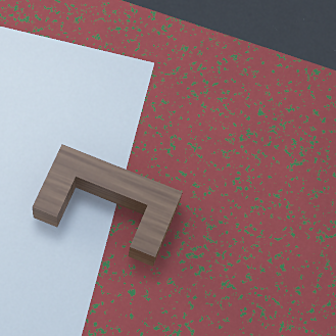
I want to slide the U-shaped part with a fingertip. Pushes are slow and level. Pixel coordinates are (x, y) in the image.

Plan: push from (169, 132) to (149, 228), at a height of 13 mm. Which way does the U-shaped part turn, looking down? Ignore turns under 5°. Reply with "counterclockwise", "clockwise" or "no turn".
clockwise
